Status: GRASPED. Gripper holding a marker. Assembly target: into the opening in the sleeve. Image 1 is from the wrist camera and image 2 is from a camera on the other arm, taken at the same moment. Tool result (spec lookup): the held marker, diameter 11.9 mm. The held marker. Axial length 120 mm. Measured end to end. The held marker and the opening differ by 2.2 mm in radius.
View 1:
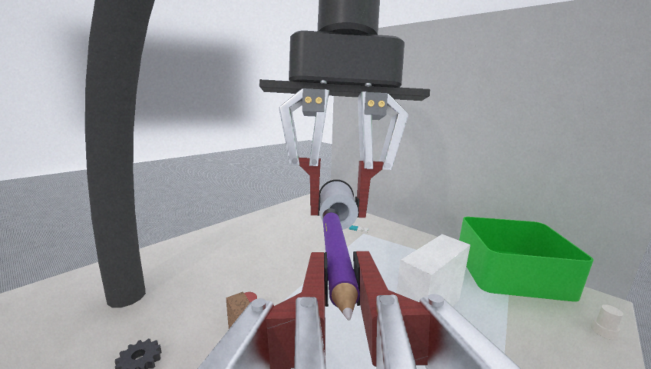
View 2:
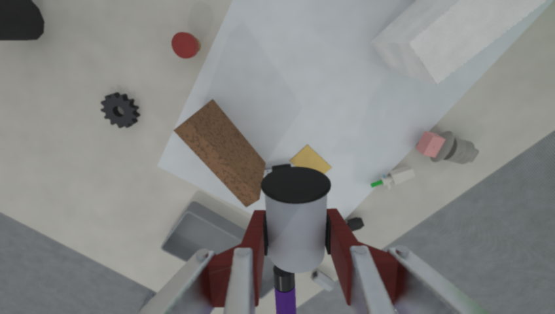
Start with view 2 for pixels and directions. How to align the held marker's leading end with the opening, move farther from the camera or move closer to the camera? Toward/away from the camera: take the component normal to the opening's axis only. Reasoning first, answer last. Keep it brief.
View 2: leading end at (283, 267), opening at (296, 250)
View 1: leading end at (330, 215), opening at (338, 212)
Let g be the gap along the axis, d the offset away from view 2's camera, and s the offset to the right in view 2
s ≈ -7.2 mm
In view 2 it looks 8.8 mm out along the axis: 0.72 g - 0.69 d - 0.02 s = 8.8
In view 1 it looks 1.2 mm out along the axis: 0.36 g + 0.91 d + 0.2 s = 1.2
Solving: g = 10.7 mm, d = -1.3 mm
So: Farther
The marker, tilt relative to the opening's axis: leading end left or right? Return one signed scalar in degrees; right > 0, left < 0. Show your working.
Leading end at (283, 267)
20 mm back along its center line: (285, 295)
If it were straight, that would be at (284, 292)
The difference has a component of 0.5 px right
At about 1.73 px/mm, that's 0.5 / 1.73 = 0.3 mm
Its rear end leans asin(0.3 / 20) = 1° that way, so its leading end points left
So: -1
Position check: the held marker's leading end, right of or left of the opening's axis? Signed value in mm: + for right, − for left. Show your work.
Leading end at (283, 267), opening at (296, 250)
Gap along the axis ≈ 10.7 mm
Pushed straight in, it lands at (283, 252)
Its miss has a component of 13.5 px left
Scale that way ≈ 1.87 px/mm
Offset = 13.5 / 1.87 = 7.2 mm
So: -7.2
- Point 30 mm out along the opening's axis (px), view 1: (341, 228)
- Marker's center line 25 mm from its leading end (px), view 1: (332, 226)
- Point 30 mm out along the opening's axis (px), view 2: (297, 289)
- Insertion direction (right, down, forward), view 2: [-0.04, -0.92, -0.39]
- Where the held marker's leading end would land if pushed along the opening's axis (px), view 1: (329, 210)
